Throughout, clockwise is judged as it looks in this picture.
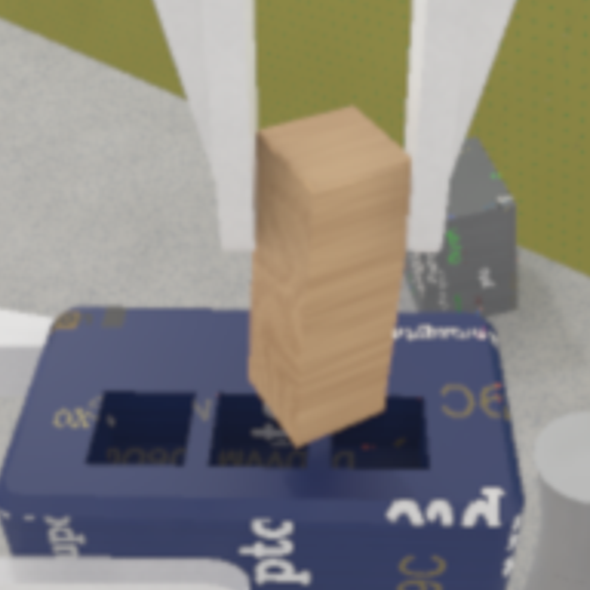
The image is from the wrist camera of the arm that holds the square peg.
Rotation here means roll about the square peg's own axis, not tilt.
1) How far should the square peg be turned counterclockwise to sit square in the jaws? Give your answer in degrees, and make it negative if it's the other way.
-31
